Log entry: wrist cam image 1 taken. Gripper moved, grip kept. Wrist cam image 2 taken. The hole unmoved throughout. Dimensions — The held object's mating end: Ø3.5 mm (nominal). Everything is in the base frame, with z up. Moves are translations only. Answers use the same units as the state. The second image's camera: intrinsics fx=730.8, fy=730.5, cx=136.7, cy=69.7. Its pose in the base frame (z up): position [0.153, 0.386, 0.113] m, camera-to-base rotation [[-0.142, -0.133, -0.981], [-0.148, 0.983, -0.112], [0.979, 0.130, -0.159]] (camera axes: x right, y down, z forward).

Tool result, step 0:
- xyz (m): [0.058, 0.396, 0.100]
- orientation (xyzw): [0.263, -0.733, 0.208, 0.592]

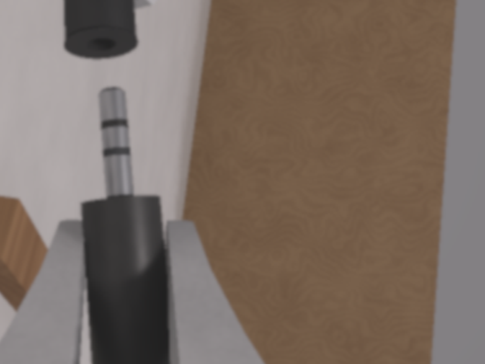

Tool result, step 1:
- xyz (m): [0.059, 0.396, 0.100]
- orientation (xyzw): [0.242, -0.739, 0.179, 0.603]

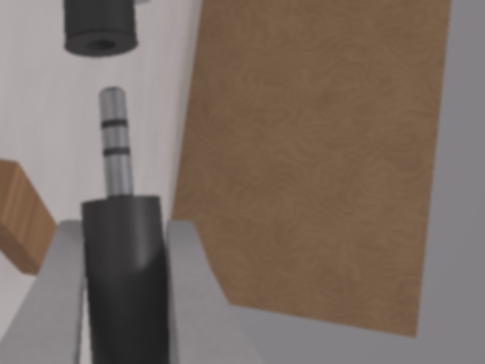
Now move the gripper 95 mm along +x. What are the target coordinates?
[0.154, 0.396, 0.100]

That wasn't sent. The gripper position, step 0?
[0.058, 0.396, 0.100]

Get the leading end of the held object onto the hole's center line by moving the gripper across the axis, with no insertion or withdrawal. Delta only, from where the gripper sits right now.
[0.004, 0.000, 0.000]
